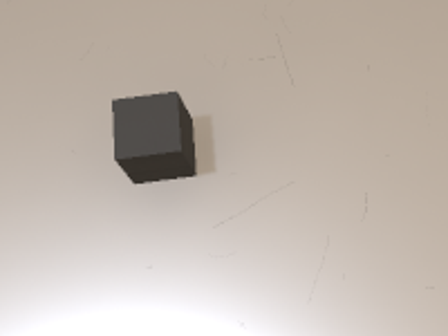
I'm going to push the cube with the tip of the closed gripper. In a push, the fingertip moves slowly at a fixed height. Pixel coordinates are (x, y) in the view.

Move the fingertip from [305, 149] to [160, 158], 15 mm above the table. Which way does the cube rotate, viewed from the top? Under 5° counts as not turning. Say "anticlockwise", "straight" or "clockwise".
clockwise
